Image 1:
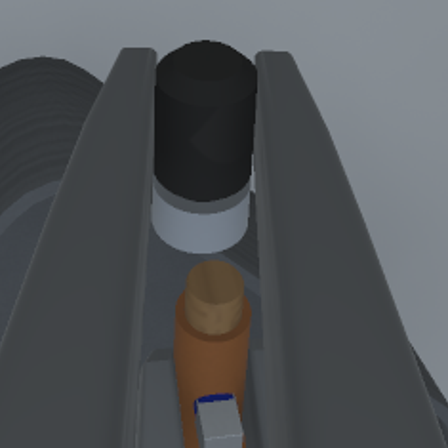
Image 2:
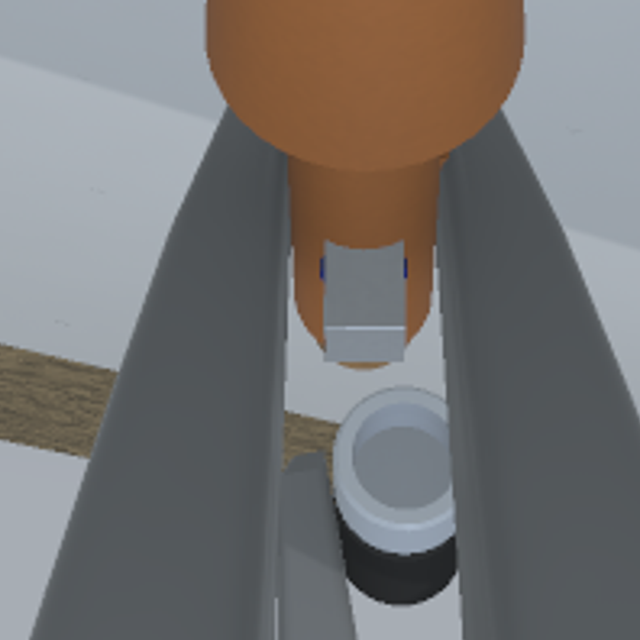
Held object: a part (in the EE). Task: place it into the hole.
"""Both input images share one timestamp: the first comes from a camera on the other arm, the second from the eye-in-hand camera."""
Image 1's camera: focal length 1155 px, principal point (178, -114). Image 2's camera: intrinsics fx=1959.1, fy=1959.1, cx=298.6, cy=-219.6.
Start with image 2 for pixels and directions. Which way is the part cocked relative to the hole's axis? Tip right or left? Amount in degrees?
0 deg
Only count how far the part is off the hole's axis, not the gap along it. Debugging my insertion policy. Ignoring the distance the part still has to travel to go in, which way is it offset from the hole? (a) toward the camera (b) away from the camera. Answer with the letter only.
b
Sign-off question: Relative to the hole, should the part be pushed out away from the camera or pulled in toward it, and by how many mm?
In toward the camera, 5 mm
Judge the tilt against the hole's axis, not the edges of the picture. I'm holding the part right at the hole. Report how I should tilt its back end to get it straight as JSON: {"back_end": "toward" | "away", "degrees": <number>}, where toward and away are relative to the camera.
{"back_end": "toward", "degrees": 2}
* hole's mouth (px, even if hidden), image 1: (199, 220)
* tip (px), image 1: (215, 281)
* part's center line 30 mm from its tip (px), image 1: (205, 426)
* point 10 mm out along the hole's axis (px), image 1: (196, 280)
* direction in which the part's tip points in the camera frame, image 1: [0.03, -0.87, -0.49]
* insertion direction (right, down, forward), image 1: [0.03, -0.89, -0.46]
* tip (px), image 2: (363, 323)
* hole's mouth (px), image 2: (405, 455)
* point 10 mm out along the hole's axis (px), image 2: (408, 411)
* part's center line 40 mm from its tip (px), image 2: (364, 41)
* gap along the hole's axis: 16 mm
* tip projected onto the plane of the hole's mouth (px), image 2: (361, 397)
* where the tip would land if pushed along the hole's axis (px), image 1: (220, 191)
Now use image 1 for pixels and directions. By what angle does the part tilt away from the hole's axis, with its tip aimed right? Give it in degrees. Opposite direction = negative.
0
